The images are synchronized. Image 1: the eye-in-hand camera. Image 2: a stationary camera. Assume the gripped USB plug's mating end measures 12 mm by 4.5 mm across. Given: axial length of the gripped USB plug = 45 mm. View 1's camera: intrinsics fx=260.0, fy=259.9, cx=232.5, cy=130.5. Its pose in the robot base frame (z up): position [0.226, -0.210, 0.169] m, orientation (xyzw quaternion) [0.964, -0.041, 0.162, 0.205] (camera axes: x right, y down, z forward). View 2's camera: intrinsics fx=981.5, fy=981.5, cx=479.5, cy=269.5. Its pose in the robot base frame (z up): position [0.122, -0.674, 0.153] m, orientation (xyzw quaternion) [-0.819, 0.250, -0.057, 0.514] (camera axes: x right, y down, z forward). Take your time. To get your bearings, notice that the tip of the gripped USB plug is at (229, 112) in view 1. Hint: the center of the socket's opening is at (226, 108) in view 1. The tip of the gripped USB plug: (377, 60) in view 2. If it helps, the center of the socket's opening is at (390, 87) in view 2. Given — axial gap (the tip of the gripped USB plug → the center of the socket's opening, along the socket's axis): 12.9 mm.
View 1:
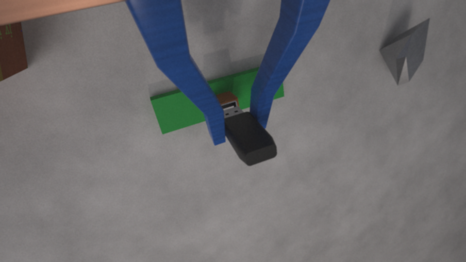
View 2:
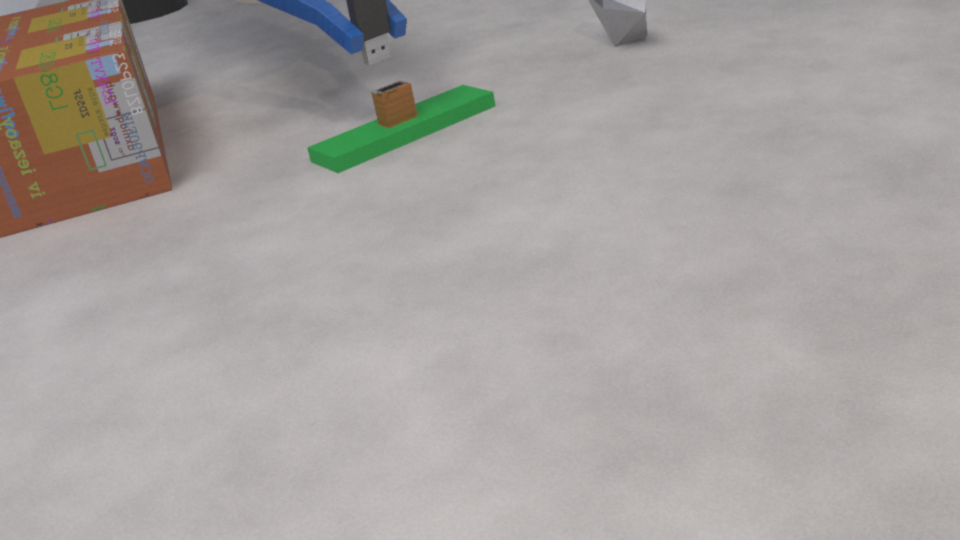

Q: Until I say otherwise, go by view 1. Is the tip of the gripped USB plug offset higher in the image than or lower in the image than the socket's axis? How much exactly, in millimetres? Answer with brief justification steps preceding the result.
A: Tip at (229, 112), socket at (226, 108)
Gap along the axis ≈ 12.9 mm
Pushed straight in, it lands at (222, 105)
Its miss has a component of 3.2 px up in the image
Scale that way ≈ 1.55 px/mm
Offset = 3.2 / 1.55 = 2.1 mm
So: 2.1 mm higher
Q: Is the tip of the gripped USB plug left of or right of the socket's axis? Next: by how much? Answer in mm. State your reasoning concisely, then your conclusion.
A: Tip at (229, 112), socket at (226, 108)
Gap along the axis ≈ 12.9 mm
Pushed straight in, it lands at (222, 105)
Its miss has a component of 4.4 px left
Scale that way ≈ 1.57 px/mm
Offset = 4.4 / 1.57 = 2.8 mm
So: 2.8 mm left
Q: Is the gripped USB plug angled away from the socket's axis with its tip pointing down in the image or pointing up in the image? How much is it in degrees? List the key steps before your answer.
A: Tip at (229, 112)
30 mm back along its center line: (248, 138)
If it were straight, that would be at (249, 132)
The difference has a component of 5.7 px down in the image
At about 1.93 px/mm, that's 5.7 / 1.93 = 3.0 mm
Its back end leans asin(3.0 / 30) = 6° that way, so its tip points up in the image
So: 6° up
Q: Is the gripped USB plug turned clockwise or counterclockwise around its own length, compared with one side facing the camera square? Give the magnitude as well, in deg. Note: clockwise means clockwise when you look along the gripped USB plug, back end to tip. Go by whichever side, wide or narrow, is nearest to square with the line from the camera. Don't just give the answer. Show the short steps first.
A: Across its tip, its midline runs from (219, 115) to (238, 109)
Square to the camera, that would run from (220, 118) to (237, 105)
So it's rolled about 23° clockwise
So: 23° clockwise
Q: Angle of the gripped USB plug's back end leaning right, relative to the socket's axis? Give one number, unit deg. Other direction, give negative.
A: 0
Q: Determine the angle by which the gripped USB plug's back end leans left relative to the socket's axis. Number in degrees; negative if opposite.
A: 0
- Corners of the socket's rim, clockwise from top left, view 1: (216, 107), (235, 101), (236, 108), (218, 114)
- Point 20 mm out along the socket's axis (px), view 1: (238, 119)
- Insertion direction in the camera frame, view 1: [-0.33, -0.38, 0.86]
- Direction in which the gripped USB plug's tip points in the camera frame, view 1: [-0.32, -0.47, 0.82]
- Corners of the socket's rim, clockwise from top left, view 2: (376, 90), (399, 82), (404, 83), (382, 92)
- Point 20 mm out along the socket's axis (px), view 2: (381, 44)
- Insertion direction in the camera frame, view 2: [0.16, 0.87, 0.47]
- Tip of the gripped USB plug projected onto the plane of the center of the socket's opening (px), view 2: (383, 87)
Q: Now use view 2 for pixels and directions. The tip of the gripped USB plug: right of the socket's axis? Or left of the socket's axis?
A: Left
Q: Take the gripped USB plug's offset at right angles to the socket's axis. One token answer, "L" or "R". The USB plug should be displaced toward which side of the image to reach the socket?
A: R
